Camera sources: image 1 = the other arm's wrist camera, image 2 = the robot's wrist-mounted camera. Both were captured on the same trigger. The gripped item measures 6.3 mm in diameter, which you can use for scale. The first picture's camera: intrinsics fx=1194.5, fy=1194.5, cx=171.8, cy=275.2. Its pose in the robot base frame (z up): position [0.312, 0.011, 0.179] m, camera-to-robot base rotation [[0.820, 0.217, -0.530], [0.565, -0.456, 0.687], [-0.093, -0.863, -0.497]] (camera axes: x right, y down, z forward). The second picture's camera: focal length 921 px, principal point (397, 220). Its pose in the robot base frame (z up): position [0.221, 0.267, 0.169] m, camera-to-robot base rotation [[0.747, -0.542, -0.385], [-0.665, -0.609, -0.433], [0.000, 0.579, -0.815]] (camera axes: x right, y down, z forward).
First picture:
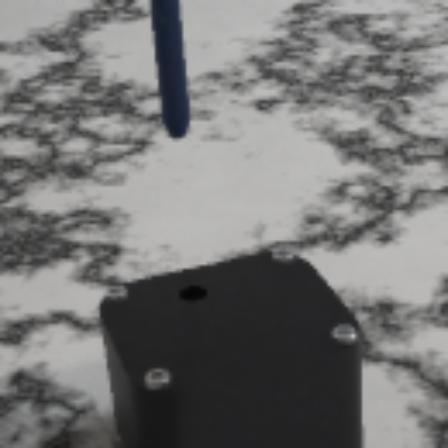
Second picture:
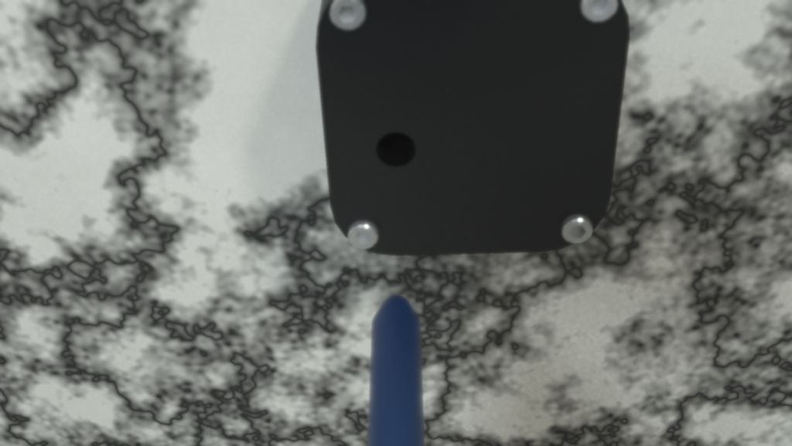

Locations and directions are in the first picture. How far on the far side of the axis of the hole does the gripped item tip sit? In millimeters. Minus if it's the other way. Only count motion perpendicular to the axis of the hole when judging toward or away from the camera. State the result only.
0
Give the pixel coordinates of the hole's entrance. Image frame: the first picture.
(192, 293)
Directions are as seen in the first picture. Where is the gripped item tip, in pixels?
(178, 136)
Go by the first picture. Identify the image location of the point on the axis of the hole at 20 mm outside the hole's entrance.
(185, 218)
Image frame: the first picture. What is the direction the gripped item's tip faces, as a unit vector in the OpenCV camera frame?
[0.09, 0.86, 0.50]
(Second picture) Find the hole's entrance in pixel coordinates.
(395, 149)
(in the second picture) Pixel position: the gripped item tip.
(396, 305)
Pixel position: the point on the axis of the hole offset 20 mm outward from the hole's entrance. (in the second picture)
(395, 217)
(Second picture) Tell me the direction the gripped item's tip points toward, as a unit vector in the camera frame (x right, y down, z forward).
[0.00, -0.58, 0.82]
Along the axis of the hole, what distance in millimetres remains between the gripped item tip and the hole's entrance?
41 mm
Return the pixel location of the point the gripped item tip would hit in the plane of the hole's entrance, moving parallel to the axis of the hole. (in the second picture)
(396, 148)
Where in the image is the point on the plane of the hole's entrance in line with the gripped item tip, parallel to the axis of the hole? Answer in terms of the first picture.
(193, 293)
